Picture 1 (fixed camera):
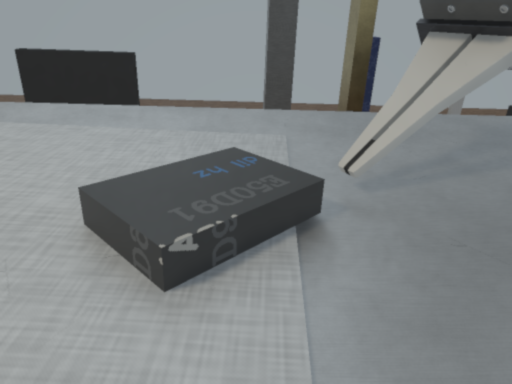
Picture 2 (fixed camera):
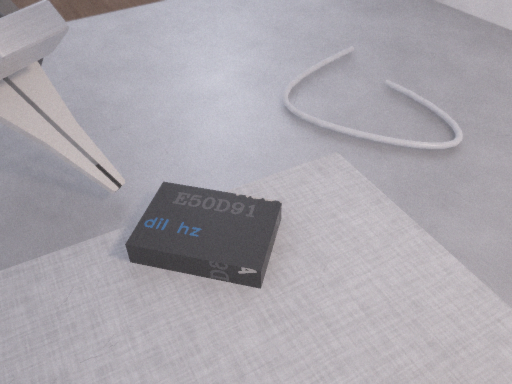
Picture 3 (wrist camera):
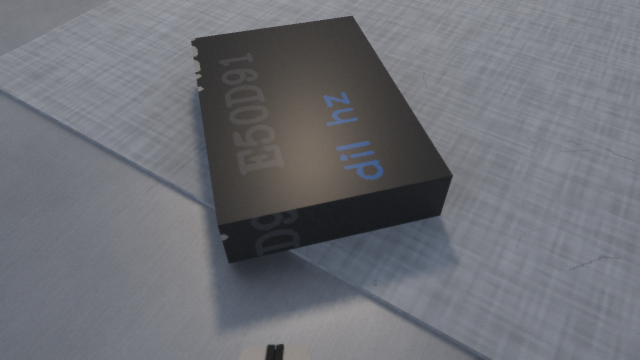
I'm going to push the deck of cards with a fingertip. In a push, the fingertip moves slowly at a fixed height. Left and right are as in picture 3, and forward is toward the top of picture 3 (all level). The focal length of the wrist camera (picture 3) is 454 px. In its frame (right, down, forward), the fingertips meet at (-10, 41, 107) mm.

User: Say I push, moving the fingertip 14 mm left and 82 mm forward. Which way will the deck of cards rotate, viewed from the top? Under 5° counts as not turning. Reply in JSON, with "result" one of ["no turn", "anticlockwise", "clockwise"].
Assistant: {"result": "clockwise"}
